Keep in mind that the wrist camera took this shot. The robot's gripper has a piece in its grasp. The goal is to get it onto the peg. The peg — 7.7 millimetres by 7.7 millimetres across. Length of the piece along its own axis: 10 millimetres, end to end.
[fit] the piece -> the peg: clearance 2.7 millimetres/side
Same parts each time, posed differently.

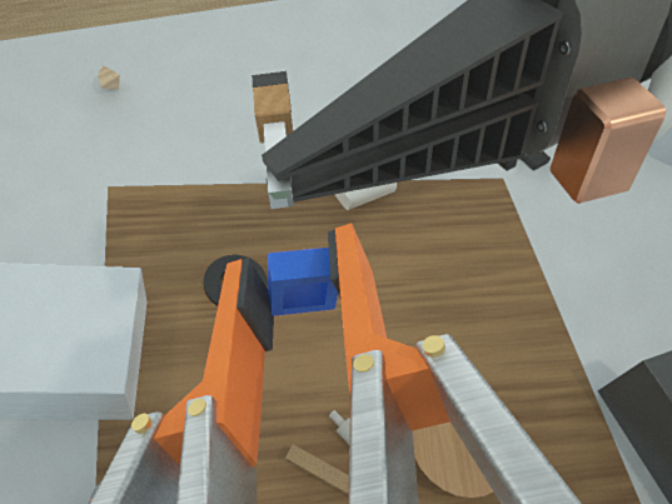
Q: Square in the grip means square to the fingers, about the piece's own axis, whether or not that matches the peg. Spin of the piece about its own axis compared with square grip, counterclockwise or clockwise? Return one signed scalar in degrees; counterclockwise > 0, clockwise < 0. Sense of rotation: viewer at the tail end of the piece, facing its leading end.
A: -24
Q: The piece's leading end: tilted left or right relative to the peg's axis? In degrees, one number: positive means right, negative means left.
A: -4
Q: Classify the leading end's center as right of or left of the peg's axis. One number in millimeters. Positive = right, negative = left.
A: +3.9
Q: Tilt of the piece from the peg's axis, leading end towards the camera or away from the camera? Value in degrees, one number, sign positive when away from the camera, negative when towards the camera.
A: -5
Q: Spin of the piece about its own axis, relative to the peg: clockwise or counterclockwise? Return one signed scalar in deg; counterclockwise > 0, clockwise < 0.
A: -7

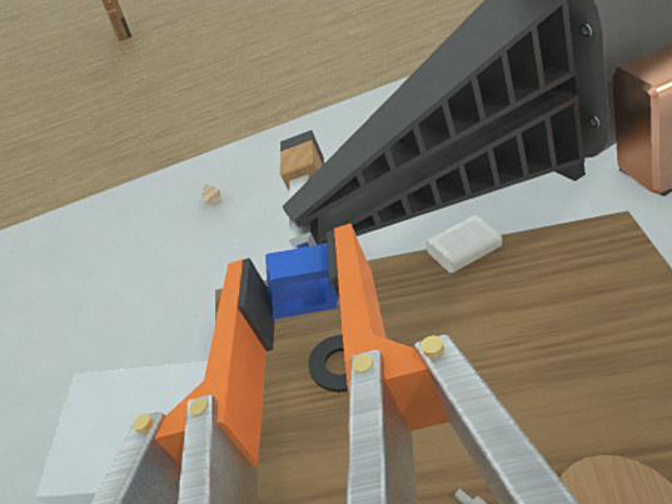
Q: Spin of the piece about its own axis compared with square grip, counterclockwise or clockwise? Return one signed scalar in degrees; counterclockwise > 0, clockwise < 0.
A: -22
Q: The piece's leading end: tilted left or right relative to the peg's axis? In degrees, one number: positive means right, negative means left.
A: -12
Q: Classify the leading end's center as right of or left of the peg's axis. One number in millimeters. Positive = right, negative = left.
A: -1.7
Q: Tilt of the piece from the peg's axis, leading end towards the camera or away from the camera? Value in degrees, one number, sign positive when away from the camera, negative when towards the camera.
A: -11
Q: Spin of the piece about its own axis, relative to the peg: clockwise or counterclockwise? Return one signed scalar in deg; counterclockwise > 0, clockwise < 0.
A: -21

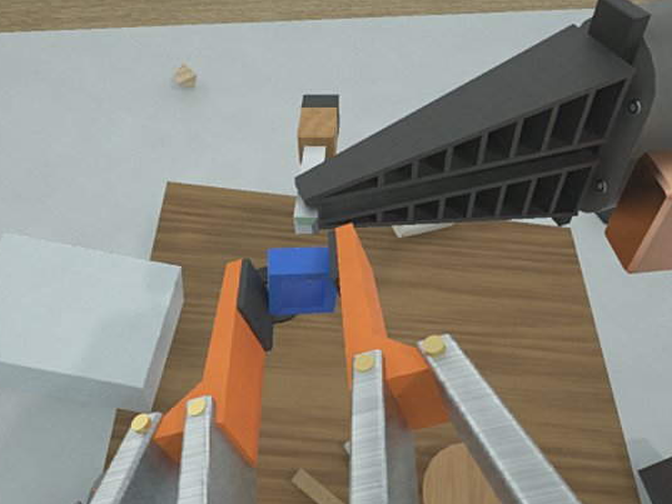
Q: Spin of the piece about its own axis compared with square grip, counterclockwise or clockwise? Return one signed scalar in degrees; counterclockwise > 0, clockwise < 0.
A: -24
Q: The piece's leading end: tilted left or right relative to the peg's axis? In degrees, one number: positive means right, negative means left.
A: -11
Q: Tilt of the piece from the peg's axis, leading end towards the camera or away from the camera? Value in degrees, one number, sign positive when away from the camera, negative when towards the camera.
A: 0
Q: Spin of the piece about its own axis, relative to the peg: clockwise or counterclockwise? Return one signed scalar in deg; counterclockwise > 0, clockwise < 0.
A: -7

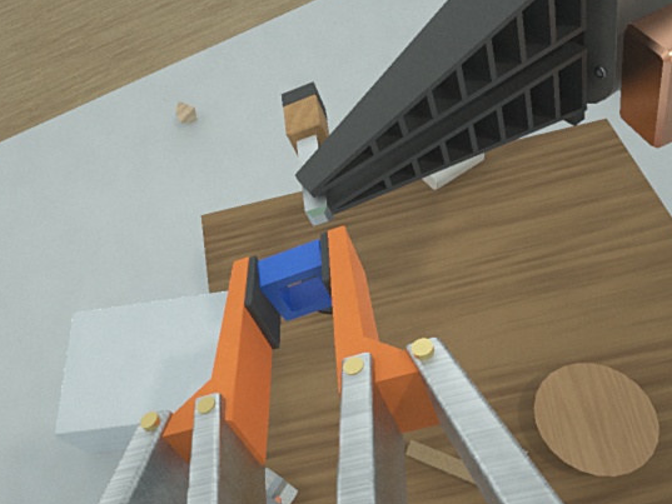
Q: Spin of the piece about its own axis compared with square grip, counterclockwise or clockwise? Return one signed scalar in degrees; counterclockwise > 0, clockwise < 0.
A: 0
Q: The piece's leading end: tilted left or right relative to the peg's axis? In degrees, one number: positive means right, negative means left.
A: -3
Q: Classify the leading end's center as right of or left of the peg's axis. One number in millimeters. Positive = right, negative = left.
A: -8.5
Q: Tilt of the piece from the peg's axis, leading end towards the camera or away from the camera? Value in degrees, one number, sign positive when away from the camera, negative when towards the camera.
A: +1
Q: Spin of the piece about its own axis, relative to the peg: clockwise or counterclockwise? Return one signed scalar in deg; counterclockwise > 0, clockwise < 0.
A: 0

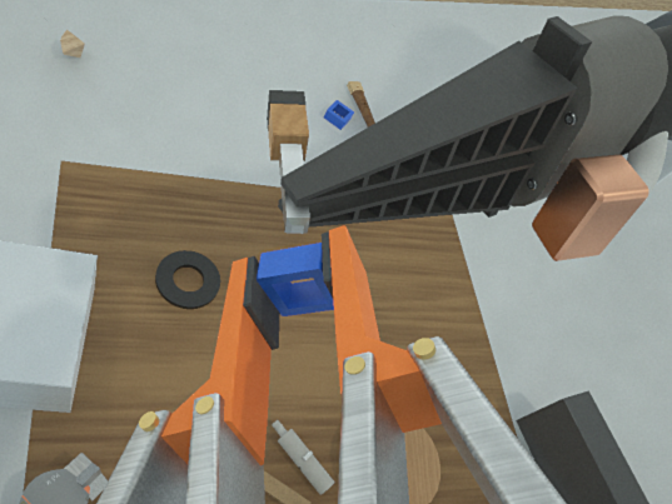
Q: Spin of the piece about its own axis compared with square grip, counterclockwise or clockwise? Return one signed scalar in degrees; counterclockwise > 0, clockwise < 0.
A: 0
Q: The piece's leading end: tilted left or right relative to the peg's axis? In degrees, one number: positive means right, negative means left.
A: +10
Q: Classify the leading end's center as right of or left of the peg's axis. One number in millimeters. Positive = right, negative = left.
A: +0.6
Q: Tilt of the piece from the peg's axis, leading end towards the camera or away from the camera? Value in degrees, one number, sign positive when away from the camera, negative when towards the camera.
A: +2
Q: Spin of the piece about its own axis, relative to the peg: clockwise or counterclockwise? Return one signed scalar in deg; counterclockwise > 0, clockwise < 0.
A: +28

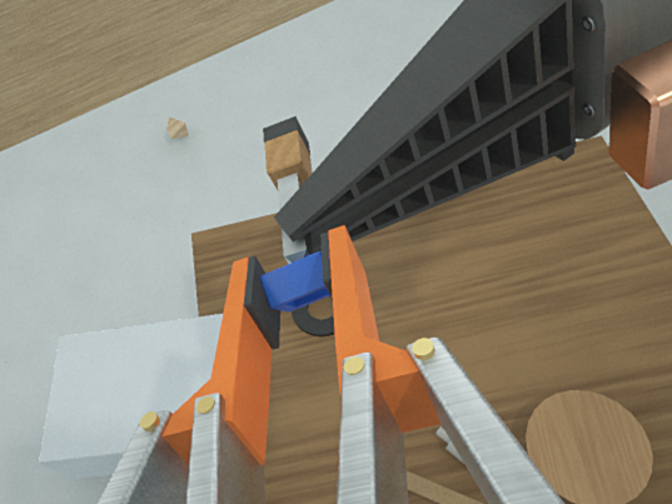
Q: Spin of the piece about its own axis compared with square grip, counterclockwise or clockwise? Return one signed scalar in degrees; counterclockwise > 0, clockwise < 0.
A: -1
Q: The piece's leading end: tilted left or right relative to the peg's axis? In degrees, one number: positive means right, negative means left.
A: -14
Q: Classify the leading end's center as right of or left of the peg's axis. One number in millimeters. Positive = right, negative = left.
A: -0.5
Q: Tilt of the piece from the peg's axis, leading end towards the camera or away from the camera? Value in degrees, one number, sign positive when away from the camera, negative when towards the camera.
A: -26
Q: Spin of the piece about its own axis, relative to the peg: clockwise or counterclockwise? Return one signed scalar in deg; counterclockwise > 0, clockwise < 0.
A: 0

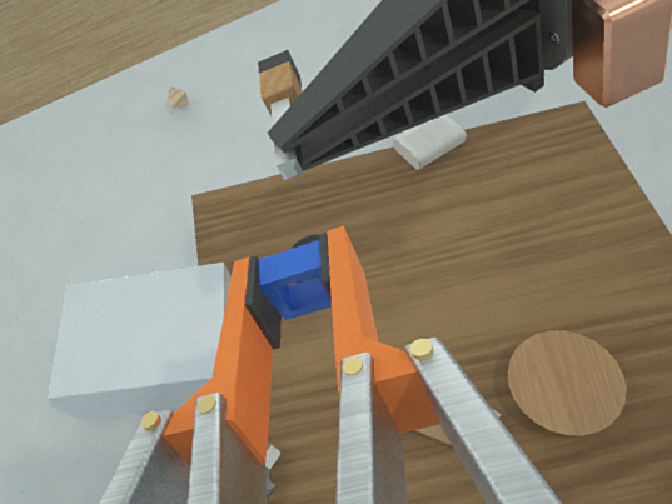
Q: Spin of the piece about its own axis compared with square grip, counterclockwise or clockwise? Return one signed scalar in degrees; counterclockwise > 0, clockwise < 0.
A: 0
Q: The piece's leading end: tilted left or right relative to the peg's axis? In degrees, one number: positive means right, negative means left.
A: 0
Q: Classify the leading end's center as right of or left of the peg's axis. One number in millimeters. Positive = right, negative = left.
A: 0.0
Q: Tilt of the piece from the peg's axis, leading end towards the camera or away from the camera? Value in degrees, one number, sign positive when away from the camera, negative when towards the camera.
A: 0
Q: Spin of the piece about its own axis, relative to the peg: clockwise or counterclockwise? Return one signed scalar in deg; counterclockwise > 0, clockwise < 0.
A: 0

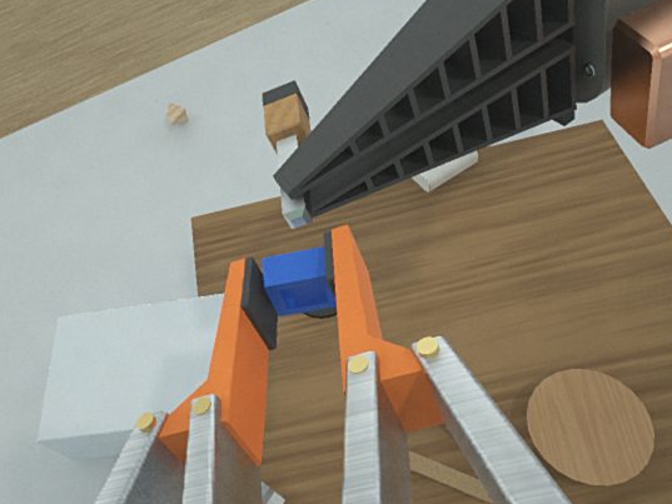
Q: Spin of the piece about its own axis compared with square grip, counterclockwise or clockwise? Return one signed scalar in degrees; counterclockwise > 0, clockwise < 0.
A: -10
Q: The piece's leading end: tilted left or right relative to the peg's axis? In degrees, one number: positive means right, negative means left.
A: -1
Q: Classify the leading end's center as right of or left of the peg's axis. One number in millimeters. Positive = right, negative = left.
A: -0.8
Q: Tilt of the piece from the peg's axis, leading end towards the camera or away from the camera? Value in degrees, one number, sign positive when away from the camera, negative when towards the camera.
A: -8
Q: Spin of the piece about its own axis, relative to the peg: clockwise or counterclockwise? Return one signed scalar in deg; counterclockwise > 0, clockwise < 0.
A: -10
